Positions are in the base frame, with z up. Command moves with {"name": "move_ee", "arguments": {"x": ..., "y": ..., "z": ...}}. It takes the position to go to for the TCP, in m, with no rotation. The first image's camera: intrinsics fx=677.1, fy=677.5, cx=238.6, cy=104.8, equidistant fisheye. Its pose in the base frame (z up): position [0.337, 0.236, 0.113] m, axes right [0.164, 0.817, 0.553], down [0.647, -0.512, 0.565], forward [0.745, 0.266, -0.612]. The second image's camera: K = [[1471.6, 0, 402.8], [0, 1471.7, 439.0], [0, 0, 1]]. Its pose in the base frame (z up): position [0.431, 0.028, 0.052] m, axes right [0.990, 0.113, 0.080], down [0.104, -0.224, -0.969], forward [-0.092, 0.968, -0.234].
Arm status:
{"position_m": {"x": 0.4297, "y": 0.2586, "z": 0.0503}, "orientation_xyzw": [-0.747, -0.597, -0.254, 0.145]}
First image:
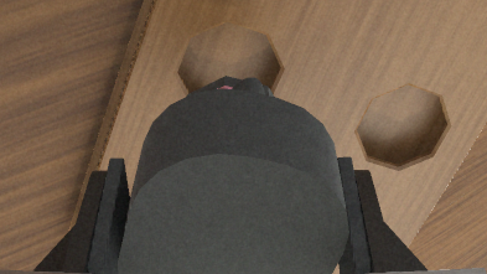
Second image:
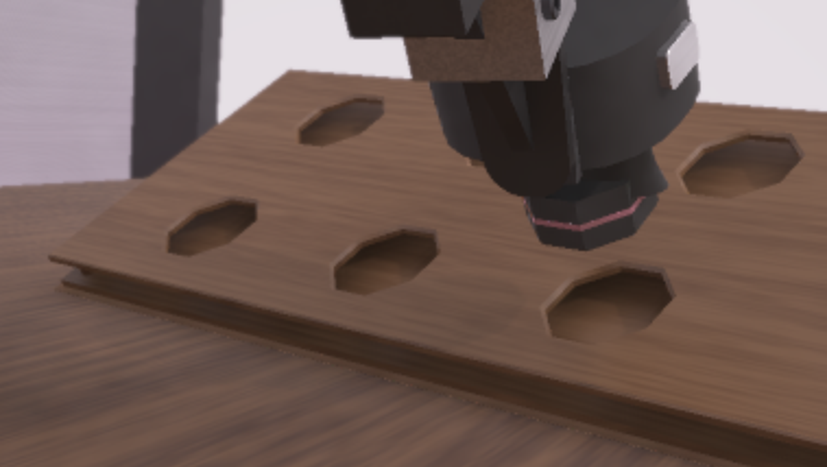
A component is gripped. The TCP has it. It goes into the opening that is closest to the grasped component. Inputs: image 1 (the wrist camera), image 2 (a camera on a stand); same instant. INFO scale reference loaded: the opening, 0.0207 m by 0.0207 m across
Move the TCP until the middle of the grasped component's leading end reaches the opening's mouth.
{"name": "move_ee", "arguments": {"x": 0.4338, "y": 0.2670, "z": 0.0352}}
